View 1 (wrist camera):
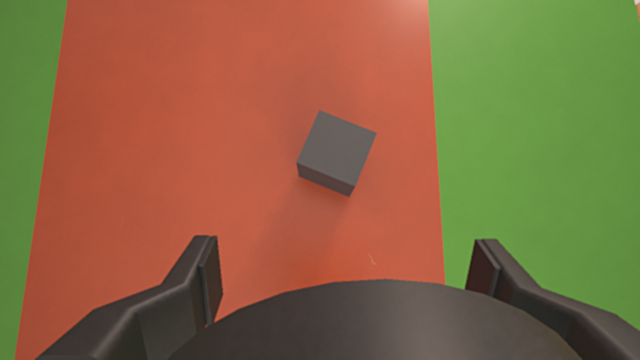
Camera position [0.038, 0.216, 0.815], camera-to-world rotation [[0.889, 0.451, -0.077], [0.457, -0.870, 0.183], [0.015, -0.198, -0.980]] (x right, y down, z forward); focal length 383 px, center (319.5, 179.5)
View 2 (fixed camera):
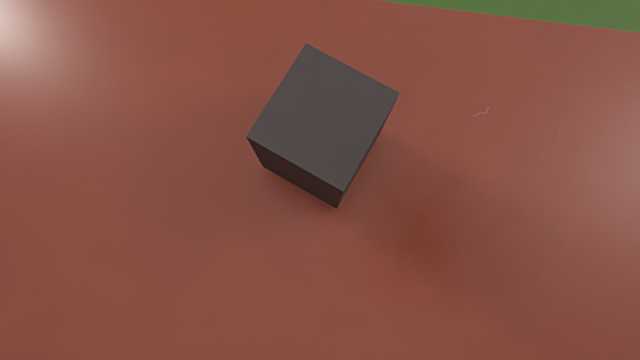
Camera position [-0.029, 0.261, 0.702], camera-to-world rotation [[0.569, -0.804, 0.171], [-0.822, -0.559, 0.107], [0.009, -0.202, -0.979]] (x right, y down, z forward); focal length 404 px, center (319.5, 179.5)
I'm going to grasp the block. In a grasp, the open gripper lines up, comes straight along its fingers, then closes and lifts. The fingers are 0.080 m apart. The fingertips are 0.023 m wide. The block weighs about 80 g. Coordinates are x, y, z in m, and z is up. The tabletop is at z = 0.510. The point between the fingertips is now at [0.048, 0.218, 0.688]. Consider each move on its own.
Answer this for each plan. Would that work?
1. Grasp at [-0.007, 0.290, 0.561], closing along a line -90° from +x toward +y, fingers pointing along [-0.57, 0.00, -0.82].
Yes.
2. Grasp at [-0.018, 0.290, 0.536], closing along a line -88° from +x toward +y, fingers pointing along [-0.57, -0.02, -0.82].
Yes.
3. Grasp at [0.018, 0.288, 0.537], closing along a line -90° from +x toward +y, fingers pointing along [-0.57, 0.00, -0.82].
Yes.
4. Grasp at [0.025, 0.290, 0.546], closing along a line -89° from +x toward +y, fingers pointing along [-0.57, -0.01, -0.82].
Yes.
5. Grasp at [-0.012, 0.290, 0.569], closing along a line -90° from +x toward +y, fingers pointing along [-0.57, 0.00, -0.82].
No.
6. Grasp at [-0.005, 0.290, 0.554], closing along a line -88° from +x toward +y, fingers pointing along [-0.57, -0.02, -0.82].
Yes.
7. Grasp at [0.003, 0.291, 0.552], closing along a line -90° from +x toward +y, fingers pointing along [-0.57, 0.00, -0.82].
Yes.
